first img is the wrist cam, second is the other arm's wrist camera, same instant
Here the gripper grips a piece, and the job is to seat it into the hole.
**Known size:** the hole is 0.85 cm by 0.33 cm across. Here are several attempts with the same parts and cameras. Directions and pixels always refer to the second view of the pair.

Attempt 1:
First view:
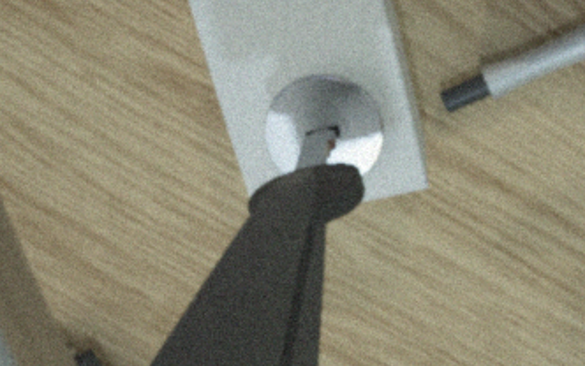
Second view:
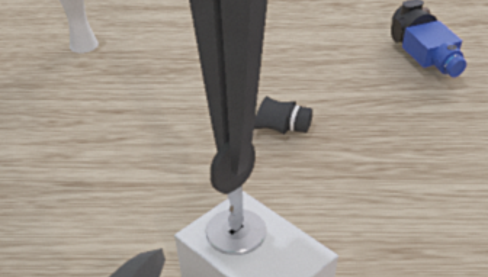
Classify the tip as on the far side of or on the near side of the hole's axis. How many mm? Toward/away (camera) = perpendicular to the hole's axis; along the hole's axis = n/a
0 mm
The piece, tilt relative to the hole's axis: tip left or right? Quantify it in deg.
0 deg
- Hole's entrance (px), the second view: (236, 229)
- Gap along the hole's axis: 0 mm

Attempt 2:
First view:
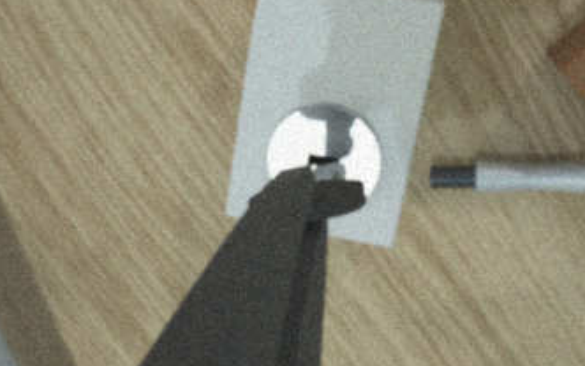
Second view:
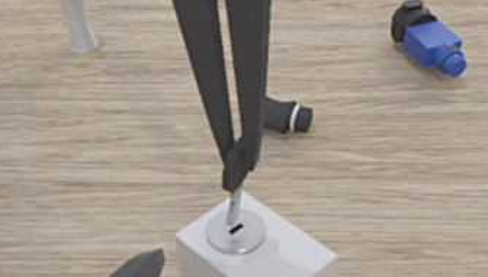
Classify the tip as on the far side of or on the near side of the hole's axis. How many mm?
Near side, 3 mm
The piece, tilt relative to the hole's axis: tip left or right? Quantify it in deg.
Left, 7 deg
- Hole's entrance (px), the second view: (236, 229)
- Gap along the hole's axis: 6 mm

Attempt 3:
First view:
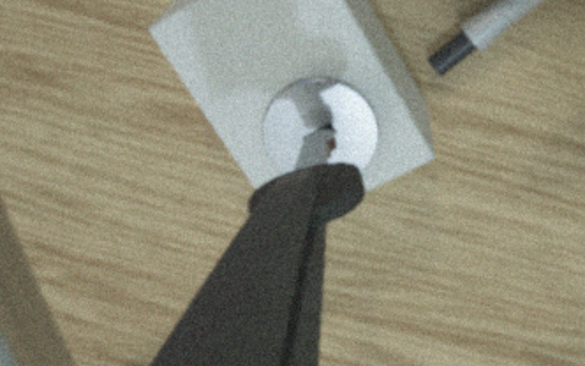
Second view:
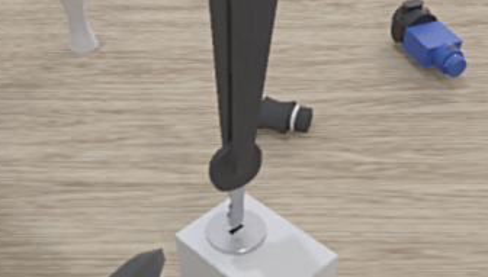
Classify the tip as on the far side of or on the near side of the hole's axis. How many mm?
Near side, 2 mm
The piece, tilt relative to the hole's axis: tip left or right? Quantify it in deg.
Left, 3 deg
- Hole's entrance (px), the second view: (236, 229)
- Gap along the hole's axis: 4 mm

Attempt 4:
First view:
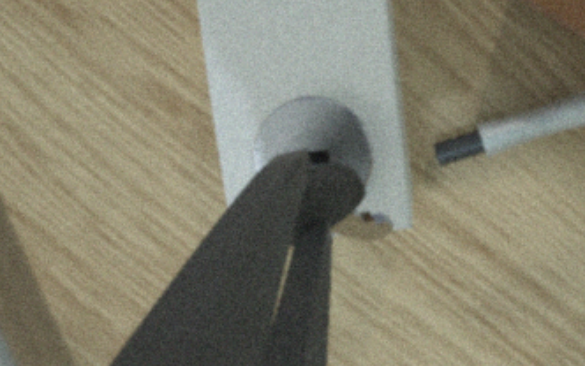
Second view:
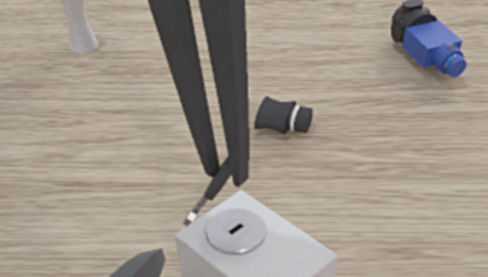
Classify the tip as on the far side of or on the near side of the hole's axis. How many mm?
Far side, 6 mm
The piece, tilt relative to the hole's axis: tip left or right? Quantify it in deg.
Left, 32 deg
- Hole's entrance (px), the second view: (236, 229)
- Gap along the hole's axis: 1 mm

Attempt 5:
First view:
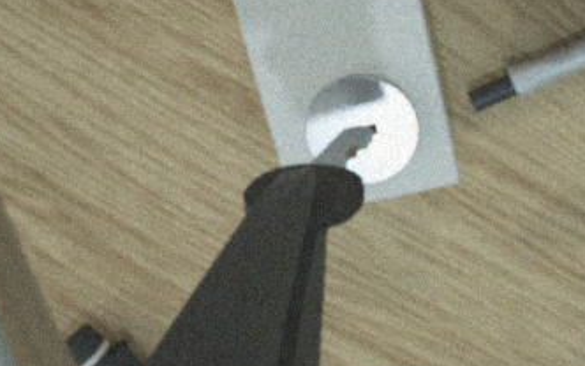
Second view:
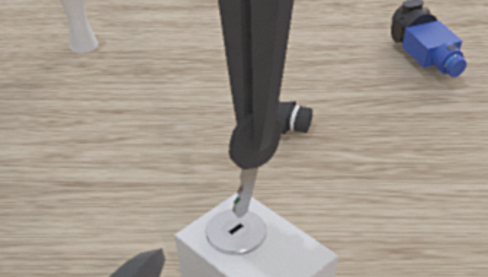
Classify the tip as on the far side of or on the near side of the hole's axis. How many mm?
Near side, 5 mm
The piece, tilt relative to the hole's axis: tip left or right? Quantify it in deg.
Left, 13 deg
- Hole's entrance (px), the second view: (236, 229)
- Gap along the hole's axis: 13 mm
